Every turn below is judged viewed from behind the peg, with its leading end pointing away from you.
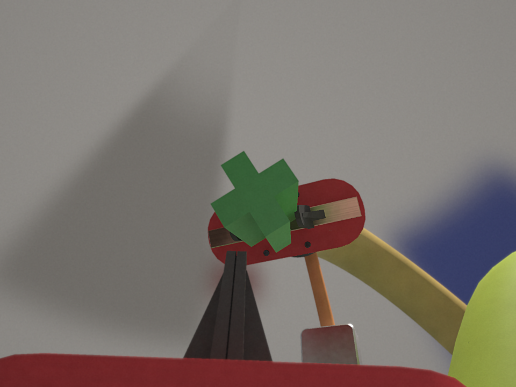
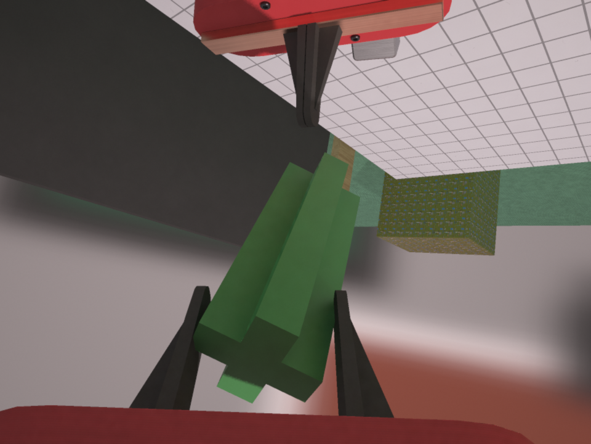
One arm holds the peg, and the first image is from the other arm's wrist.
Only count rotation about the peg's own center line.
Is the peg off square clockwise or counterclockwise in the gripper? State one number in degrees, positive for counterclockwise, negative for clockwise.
-22
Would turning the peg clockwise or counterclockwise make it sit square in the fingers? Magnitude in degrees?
22° counterclockwise
